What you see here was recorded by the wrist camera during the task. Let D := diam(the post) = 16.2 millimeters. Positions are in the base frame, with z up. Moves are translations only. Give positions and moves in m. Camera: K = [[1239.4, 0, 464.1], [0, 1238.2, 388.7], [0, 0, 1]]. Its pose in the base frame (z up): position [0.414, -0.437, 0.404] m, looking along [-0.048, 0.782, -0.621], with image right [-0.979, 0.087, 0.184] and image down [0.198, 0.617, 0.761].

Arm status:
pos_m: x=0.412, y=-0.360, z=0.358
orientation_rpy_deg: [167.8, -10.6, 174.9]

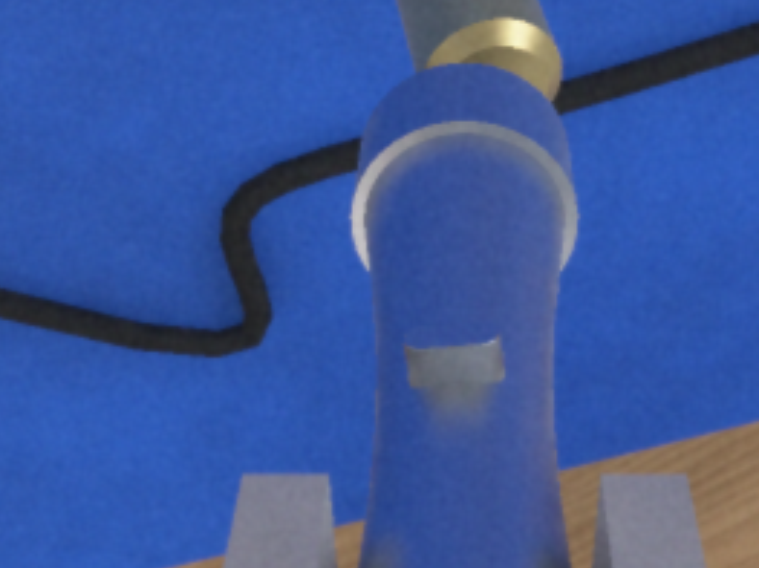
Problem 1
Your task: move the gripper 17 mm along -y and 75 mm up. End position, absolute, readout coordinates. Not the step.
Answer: x=0.412, y=-0.377, z=0.433
